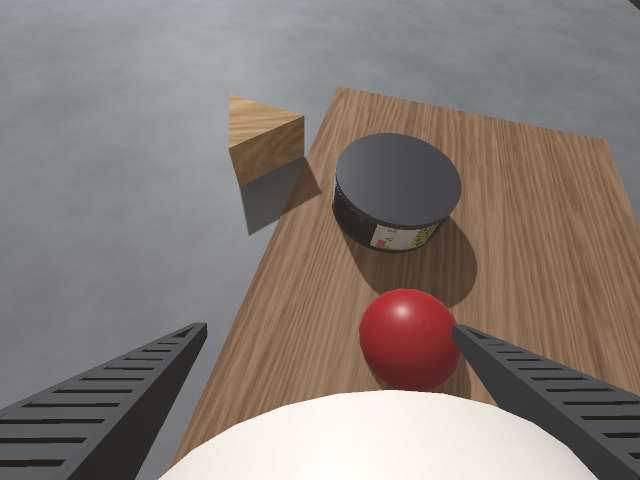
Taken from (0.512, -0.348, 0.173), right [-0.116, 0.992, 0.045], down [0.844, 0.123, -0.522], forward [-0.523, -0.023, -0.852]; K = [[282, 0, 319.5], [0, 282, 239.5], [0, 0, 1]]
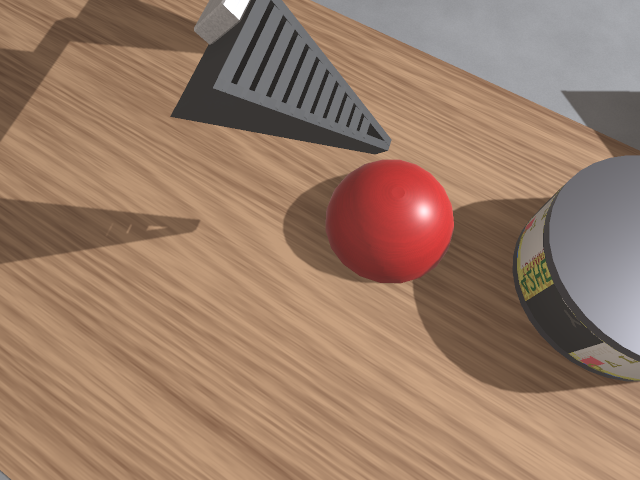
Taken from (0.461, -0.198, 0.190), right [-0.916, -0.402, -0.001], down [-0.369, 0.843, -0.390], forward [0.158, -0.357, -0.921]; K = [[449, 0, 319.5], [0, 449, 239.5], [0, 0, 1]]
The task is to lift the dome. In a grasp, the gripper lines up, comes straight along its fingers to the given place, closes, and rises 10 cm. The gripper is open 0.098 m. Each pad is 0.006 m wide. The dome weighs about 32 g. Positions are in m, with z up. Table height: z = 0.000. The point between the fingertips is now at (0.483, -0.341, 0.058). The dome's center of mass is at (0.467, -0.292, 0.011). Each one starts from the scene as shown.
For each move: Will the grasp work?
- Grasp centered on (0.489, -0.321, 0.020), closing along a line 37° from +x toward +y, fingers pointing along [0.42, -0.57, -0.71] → No.
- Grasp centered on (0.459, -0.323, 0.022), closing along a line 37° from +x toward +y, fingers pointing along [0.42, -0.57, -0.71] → No.
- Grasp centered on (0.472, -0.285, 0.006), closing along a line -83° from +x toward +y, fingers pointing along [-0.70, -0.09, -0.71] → Yes.
